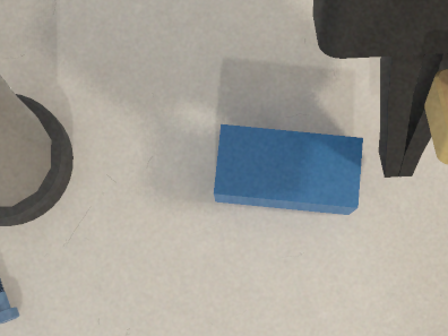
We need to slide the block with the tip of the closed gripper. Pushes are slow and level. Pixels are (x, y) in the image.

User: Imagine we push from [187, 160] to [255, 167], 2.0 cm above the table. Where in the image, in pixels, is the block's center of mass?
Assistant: [286, 171]

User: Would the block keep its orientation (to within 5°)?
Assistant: Yes
